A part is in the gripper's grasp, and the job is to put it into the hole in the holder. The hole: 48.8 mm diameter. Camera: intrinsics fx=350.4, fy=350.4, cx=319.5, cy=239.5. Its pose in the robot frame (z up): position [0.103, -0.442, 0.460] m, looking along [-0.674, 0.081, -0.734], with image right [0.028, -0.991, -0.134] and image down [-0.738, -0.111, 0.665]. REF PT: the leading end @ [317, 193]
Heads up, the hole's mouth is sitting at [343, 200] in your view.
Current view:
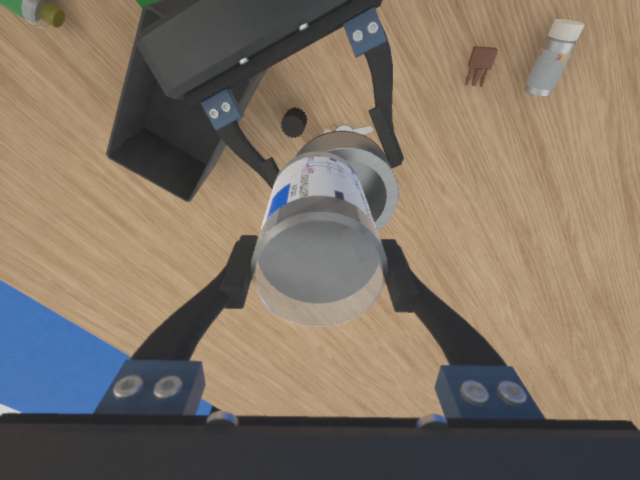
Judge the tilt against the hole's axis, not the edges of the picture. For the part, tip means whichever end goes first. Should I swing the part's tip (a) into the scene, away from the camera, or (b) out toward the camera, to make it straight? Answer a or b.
b
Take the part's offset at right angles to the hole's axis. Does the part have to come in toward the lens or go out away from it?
out
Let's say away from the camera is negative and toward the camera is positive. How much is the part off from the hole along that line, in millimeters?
+9.5 mm
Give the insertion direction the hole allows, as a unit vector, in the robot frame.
[-0.09, 0.17, -0.98]
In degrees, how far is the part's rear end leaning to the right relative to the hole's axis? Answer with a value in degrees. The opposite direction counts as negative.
-0.1
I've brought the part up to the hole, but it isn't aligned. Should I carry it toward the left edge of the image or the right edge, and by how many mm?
The right edge, 13.6 mm
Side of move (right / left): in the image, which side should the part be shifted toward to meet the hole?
Right
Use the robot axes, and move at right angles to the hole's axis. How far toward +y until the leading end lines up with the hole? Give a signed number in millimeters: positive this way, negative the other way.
-14.8
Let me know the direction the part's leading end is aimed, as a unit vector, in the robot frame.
[-0.25, 0.14, -0.96]
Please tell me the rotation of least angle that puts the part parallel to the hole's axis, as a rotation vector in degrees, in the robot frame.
[1, -9, -2]
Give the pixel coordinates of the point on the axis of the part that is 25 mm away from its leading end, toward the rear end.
[317, 212]
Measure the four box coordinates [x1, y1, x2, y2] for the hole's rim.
[300, 160, 386, 235]
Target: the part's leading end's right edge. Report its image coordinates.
[356, 188]
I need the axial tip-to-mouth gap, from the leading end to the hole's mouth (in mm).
5.2
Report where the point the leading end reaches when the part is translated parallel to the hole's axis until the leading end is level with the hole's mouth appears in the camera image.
[317, 189]
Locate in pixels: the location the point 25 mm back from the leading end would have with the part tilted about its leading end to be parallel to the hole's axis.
[319, 220]
